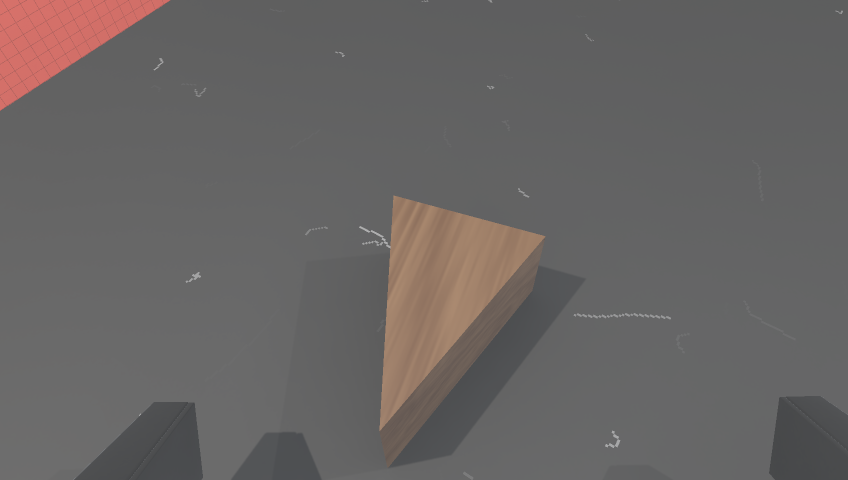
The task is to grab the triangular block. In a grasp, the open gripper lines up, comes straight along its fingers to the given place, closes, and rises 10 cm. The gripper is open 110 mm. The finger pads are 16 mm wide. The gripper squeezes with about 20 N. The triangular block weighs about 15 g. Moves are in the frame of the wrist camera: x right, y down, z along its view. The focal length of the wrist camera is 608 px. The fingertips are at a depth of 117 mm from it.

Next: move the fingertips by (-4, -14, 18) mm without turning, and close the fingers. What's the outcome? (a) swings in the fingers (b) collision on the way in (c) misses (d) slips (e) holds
e
